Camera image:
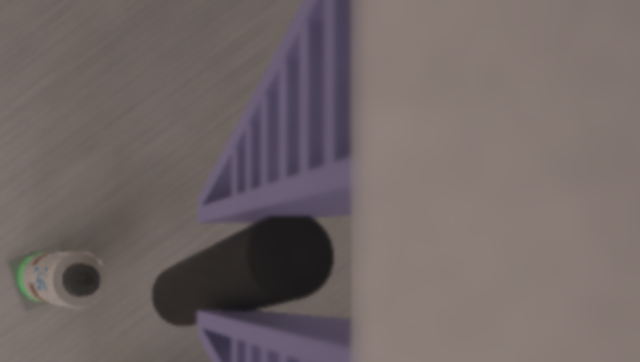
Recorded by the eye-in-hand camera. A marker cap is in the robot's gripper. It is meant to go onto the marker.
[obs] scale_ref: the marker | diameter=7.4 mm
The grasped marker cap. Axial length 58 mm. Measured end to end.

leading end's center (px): (182, 295)
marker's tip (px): (89, 280)
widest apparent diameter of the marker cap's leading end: 63 px
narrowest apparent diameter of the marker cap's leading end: 61 px
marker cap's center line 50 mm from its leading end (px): (271, 262)
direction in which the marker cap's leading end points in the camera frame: [-0.12, 0.10, 0.99]
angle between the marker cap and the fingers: 6.0 deg
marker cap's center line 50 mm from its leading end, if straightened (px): (285, 305)
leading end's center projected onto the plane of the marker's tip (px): (115, 288)
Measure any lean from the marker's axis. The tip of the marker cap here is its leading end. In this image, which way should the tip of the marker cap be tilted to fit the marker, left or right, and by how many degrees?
Left, 1.9 degrees
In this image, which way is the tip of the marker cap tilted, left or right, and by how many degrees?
Right, 1.9 degrees
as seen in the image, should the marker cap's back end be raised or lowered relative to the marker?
it should be lowered.
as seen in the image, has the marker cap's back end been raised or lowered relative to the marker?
it's been raised.
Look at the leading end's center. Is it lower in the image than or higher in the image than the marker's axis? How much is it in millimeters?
lower, 2 mm
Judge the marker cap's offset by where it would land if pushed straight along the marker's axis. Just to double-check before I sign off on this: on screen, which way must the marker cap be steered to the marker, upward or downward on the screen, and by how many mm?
Upward, 2 mm
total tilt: 6.0 deg
